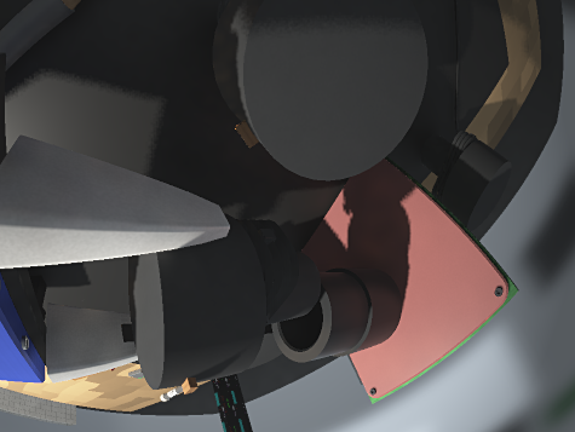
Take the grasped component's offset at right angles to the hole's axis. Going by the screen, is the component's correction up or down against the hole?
The correction is down on the screen.
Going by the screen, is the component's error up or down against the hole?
The error is up on the screen.
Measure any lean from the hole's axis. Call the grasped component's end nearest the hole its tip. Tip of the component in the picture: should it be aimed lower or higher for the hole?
lower
